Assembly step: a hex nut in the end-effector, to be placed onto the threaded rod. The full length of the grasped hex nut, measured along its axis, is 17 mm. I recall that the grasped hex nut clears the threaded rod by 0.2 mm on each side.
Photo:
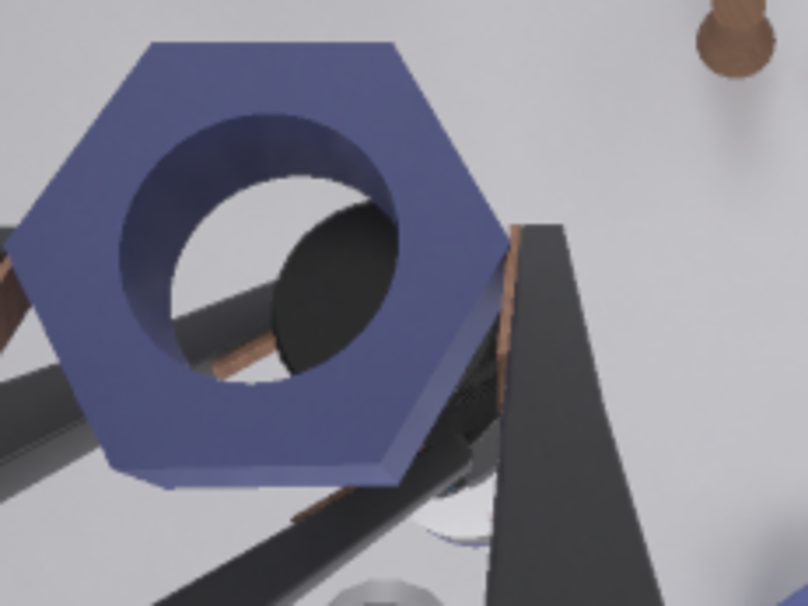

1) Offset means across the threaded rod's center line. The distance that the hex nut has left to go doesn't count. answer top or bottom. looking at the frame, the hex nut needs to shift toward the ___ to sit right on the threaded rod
bottom
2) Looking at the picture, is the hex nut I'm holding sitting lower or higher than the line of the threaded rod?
higher
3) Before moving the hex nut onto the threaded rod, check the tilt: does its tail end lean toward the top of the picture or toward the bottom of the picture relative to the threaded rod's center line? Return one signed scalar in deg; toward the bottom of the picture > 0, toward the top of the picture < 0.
-0.1
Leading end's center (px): [293, 292]
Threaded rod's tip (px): [383, 304]
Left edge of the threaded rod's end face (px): [276, 304]
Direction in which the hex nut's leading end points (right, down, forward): [-0.07, 0.34, 0.94]
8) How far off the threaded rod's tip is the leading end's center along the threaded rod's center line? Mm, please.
Hard to tell when looking along the axis: probably 0 to 4 mm. A side view would settle it.
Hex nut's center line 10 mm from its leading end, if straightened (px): [271, 265]
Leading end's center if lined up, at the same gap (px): [381, 302]
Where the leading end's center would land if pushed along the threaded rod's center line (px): [295, 294]
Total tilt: 1.9°
